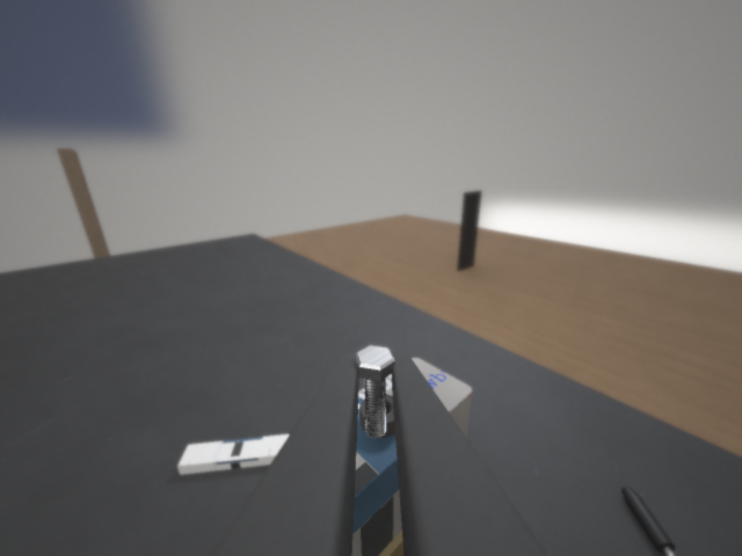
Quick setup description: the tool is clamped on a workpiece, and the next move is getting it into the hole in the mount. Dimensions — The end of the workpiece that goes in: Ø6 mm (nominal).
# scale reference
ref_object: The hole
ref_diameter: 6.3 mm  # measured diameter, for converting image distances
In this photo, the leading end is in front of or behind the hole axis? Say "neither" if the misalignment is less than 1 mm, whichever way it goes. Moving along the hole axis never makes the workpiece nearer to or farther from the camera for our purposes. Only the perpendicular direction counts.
In front
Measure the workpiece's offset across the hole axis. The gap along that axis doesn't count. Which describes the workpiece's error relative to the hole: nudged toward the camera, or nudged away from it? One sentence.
It's nudged toward the camera.
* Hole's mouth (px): [380, 407]
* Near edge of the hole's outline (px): [380, 414]
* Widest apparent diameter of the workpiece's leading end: 20 px
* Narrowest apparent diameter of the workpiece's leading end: 16 px
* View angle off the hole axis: 47°
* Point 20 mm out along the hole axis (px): [380, 357]
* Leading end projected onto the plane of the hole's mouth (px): [376, 445]
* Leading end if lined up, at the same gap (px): [380, 394]
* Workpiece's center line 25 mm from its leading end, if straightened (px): [374, 356]
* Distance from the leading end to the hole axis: 14.9 mm
